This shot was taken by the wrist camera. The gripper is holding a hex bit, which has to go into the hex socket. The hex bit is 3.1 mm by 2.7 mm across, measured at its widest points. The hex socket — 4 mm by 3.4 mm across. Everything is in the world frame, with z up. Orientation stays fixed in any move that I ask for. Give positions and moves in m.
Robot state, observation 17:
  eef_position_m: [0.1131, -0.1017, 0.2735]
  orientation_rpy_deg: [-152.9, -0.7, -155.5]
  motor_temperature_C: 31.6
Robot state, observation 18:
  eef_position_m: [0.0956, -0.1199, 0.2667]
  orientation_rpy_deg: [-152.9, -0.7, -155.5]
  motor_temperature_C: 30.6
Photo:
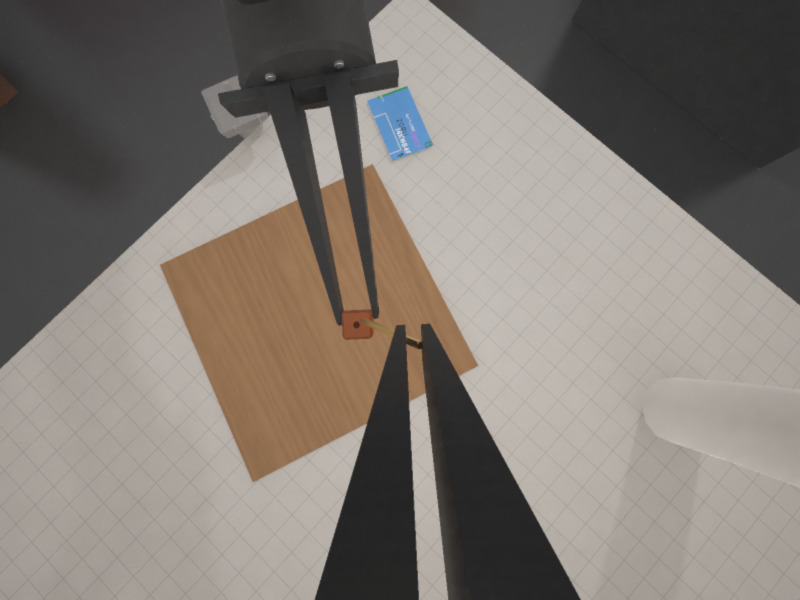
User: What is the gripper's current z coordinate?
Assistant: 0.2667 m

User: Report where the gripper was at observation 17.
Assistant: [0.1131, -0.1017, 0.2735]

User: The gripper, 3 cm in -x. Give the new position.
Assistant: [0.0656, -0.1199, 0.2667]

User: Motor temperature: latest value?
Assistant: 30.6 C
